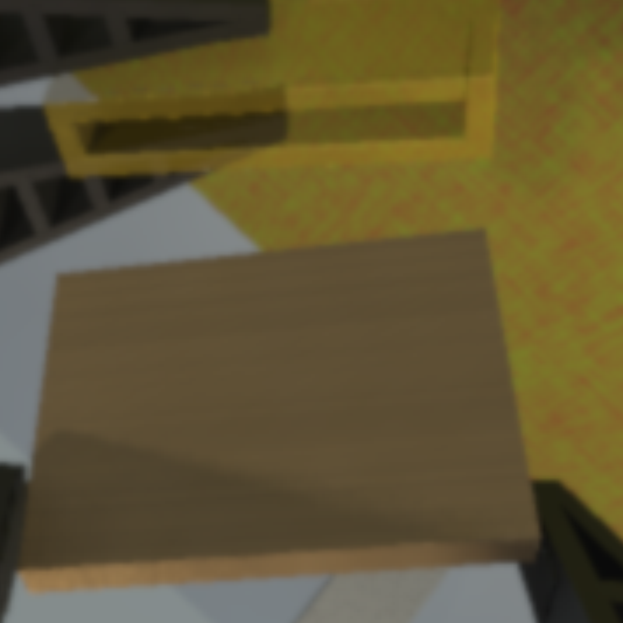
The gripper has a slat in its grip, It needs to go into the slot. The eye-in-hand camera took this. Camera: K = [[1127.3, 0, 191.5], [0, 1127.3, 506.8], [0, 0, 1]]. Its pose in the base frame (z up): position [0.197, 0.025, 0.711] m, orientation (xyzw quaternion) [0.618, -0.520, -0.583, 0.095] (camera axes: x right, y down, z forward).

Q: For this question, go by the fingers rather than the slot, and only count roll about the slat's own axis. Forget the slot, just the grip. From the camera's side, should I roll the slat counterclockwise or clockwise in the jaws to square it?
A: clockwise

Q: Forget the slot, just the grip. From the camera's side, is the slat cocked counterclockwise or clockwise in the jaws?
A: counterclockwise

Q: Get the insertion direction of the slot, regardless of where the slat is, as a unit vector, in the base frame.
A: [0.00, 0.49, -0.87]

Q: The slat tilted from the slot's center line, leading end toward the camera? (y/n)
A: no

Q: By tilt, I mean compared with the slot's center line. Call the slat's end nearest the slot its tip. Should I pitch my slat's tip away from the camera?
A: No.

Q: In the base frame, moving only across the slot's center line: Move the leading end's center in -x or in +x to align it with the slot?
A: -x

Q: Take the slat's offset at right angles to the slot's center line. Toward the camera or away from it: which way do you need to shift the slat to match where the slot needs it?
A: Away

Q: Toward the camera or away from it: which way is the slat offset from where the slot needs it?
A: Toward

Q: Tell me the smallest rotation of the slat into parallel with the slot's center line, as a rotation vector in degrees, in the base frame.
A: [-9, -2, -1]

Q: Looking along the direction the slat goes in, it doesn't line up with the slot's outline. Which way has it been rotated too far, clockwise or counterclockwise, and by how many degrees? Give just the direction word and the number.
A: clockwise 2

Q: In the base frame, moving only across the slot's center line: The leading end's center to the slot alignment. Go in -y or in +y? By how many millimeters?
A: +y, 4.6 mm

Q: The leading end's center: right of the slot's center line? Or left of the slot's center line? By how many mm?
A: right, 4.5 mm
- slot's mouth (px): (262, 132)
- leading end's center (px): (266, 264)
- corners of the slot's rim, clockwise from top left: (73, 124), (463, 103), (463, 140), (85, 158)
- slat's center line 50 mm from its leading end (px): (271, 565)
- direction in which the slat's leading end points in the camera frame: [0.03, -0.82, 0.57]
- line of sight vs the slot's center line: 41 deg
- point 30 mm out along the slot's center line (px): (233, 274)
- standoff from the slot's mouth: 29.8 mm
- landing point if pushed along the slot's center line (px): (293, 121)
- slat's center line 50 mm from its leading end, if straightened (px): (208, 574)
